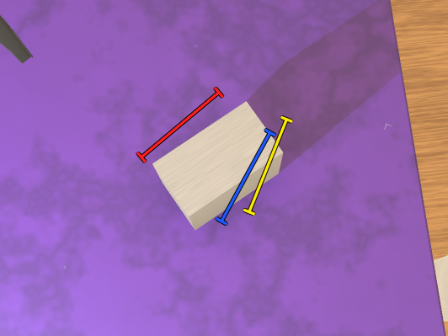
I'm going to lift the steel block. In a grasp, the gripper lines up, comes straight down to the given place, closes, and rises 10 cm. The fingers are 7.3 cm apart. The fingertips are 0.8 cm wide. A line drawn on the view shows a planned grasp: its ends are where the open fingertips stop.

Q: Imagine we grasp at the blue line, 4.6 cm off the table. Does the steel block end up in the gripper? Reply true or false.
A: false
